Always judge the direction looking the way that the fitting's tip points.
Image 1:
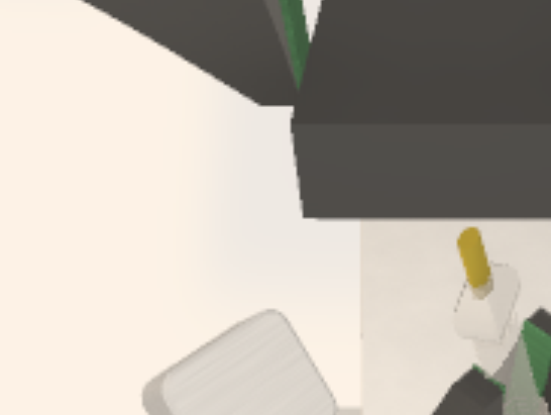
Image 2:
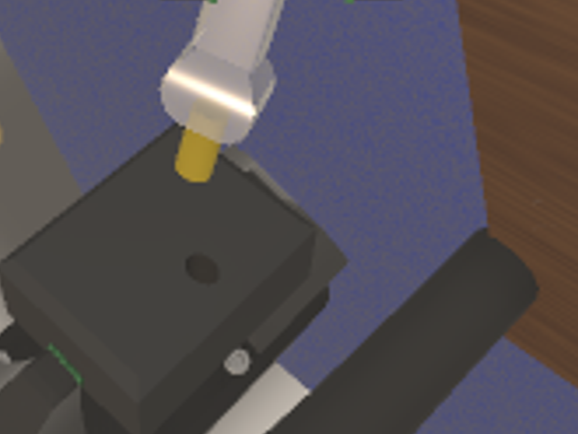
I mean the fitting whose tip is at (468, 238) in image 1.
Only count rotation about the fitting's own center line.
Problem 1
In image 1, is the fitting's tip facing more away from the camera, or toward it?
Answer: toward

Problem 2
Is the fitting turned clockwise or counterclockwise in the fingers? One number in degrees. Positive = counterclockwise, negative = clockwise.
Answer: -20
